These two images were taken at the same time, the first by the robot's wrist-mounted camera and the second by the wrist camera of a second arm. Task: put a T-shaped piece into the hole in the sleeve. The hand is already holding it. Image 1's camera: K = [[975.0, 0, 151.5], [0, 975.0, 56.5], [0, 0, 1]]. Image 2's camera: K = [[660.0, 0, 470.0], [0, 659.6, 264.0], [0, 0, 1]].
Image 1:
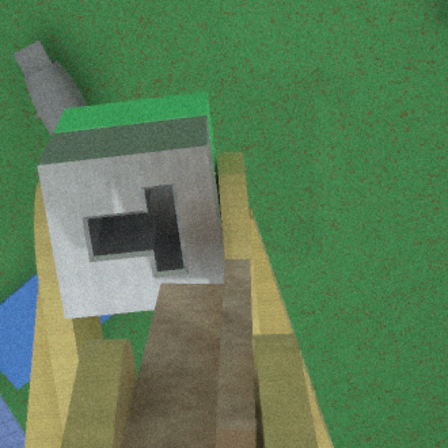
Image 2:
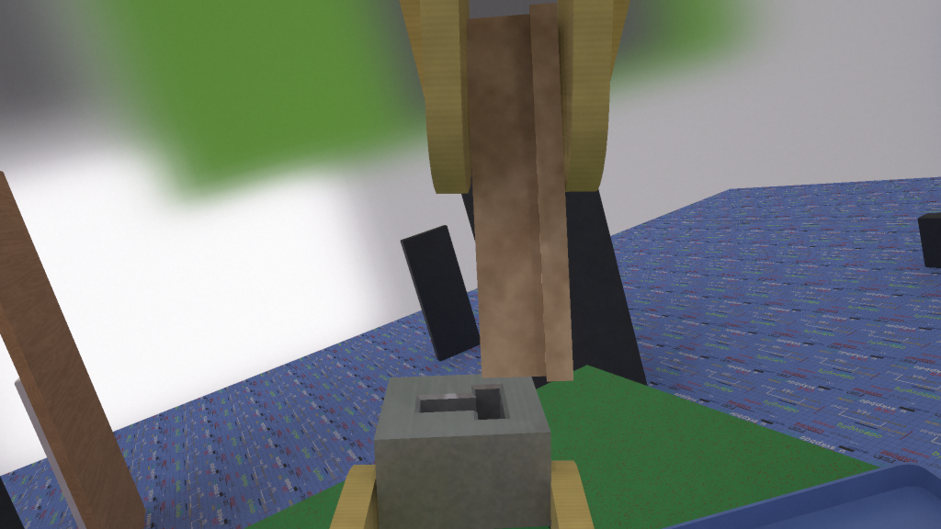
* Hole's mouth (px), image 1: (133, 234)
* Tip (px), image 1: (205, 302)
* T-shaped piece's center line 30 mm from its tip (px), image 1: (193, 421)
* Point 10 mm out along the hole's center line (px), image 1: (127, 272)
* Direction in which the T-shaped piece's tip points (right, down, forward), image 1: [0.09, -0.09, 0.99]
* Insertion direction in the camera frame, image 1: [0.06, -0.24, 0.97]
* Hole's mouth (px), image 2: (461, 401)
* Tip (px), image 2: (526, 372)
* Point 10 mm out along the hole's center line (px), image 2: (458, 328)
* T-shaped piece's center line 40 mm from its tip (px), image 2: (510, 38)
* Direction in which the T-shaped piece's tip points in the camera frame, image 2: [0.05, 1.00, 0.03]
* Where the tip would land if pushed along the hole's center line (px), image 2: (527, 420)
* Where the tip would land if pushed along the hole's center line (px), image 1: (205, 278)

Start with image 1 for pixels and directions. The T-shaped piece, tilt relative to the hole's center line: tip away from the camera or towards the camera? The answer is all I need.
Away

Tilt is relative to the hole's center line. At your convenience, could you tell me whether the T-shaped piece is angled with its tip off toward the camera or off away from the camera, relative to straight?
Away

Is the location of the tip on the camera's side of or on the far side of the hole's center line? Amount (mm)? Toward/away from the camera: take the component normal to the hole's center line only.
Far side, 4.9 mm

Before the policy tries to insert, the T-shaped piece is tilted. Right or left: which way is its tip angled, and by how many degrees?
Right, 2.6 degrees

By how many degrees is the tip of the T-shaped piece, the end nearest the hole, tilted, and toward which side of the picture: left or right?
2.6° to the right

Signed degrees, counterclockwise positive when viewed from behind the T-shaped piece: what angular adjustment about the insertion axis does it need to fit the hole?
+6.4

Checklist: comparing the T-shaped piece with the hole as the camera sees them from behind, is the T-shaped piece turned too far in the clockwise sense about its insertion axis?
Yes

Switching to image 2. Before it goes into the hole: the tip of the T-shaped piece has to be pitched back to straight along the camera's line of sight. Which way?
Away from the lens

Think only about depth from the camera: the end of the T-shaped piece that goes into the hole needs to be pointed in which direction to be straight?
Away from the camera
